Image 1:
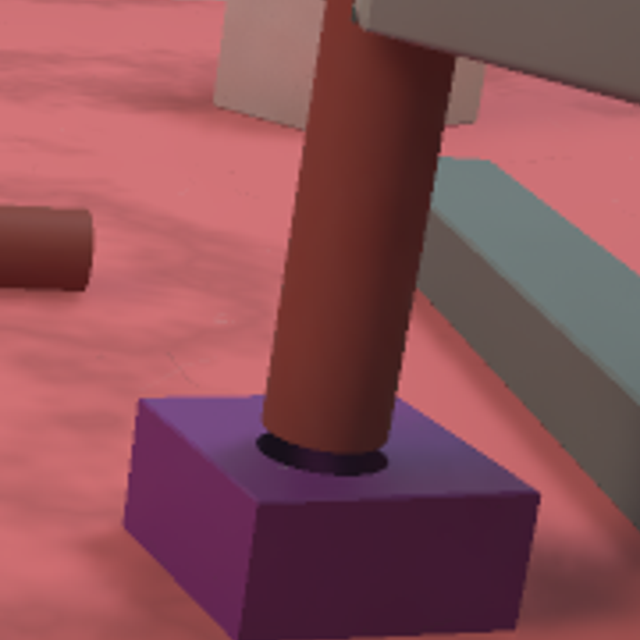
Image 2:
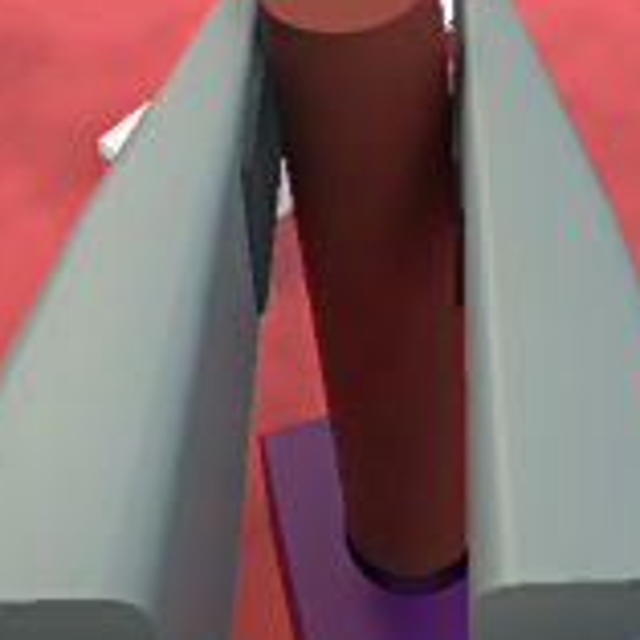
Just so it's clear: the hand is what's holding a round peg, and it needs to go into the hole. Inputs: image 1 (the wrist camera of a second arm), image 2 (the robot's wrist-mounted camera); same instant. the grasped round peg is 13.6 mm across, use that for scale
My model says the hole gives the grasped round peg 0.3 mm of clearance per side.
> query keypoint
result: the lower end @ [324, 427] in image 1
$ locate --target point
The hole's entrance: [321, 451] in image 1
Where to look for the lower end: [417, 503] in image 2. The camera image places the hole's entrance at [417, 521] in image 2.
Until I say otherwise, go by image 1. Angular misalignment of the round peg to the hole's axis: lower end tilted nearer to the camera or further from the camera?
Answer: further
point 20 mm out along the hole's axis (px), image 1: [348, 277]
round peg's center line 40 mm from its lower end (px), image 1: [384, 69]
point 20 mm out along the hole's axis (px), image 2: [412, 391]
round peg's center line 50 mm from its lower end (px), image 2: [368, 134]
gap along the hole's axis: 2.8 mm
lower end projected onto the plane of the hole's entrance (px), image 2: [417, 520]
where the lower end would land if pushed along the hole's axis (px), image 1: [320, 451]
